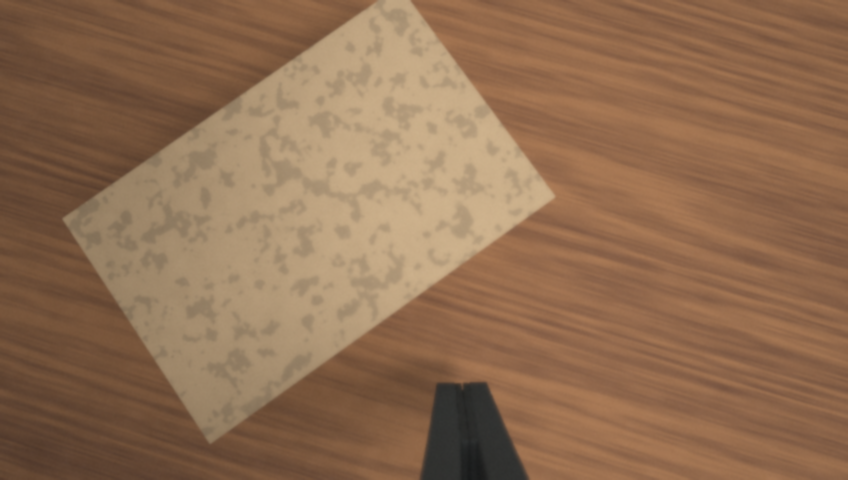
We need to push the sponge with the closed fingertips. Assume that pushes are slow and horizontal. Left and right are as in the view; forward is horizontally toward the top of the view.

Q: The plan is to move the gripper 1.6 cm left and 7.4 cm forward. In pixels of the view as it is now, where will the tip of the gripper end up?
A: [394, 103]

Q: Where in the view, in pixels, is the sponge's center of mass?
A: [319, 215]

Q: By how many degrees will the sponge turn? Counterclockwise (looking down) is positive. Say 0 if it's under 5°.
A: 43
